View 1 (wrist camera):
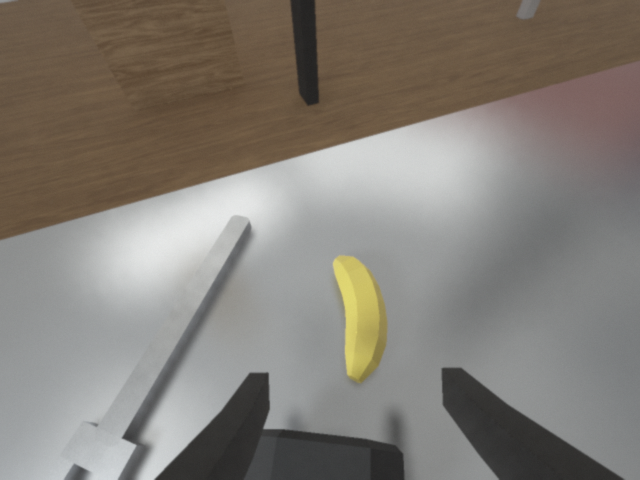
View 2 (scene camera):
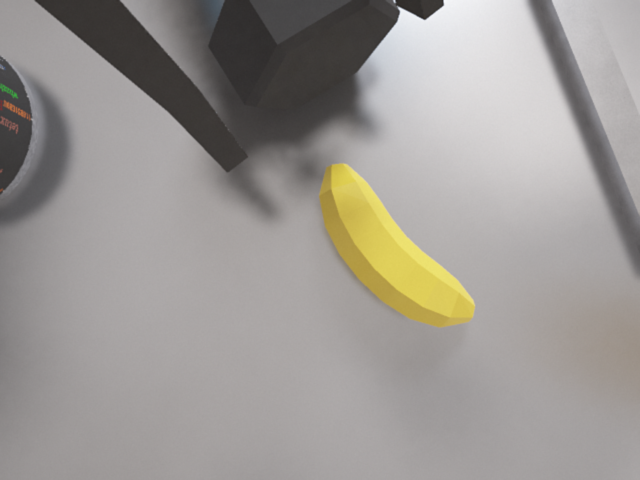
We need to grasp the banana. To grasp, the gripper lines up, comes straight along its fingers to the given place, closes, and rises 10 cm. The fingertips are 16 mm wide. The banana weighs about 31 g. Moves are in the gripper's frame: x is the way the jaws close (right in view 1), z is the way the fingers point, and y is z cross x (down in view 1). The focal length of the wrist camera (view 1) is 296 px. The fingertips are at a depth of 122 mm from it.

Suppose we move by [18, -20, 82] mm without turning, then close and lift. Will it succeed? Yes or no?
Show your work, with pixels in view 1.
Open fingertips: [316, 302] and [419, 299]
Their height above the table: 11 mm
Way in: clear.
The fingers overlap it by 21 mm from their tips.
Width at the pads: 27 mm
Once gripped, the pads press on it about 5° from head-on.
Weight: about 31 g
Center of mass: [360, 306]
The pads can hold that.
Answer: Yes

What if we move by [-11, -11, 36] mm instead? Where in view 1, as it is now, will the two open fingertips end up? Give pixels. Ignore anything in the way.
[260, 338] and [393, 334]

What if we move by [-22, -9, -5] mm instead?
[212, 376] and [390, 371]

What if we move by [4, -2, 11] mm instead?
[282, 374] and [440, 370]

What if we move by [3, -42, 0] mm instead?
[273, 289] and [445, 284]

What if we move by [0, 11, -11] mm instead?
[264, 434] and [454, 429]

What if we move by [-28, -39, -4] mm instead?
[195, 300] and [371, 295]

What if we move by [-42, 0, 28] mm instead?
[197, 365] and [335, 362]

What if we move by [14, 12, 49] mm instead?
[310, 368] and [433, 365]
